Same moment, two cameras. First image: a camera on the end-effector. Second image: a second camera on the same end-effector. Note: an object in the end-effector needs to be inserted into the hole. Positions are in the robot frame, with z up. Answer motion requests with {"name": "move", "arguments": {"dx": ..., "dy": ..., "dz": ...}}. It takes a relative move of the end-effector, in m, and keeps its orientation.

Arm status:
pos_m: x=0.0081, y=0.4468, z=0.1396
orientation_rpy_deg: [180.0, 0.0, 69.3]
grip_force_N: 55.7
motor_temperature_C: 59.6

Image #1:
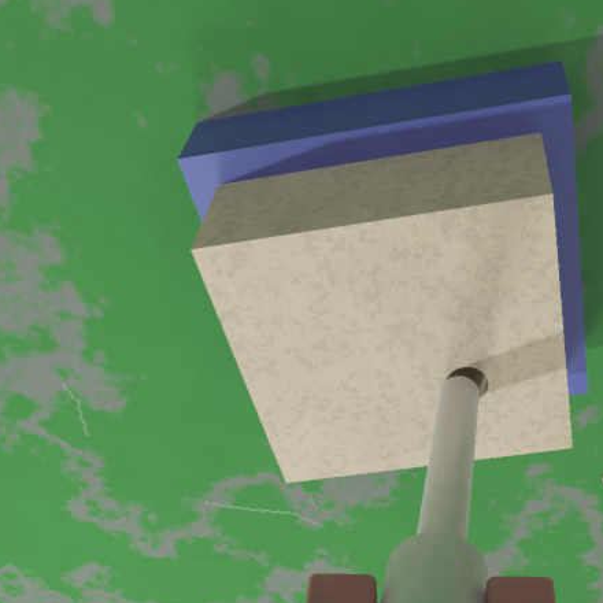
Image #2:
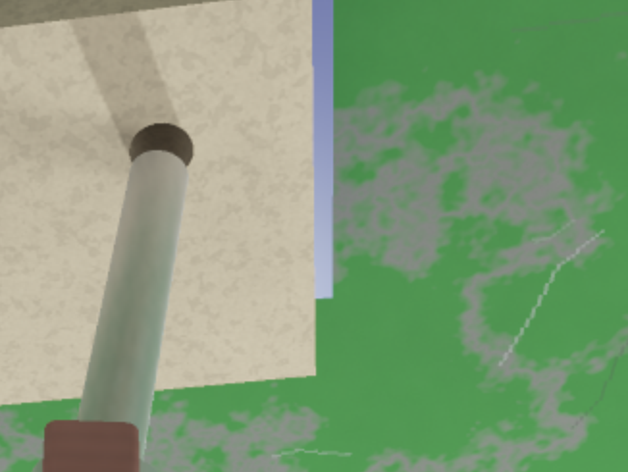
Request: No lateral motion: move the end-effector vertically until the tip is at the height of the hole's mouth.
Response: {"name": "move", "arguments": {"dx": 0.0000, "dy": 0.0000, "dz": -0.0025}}
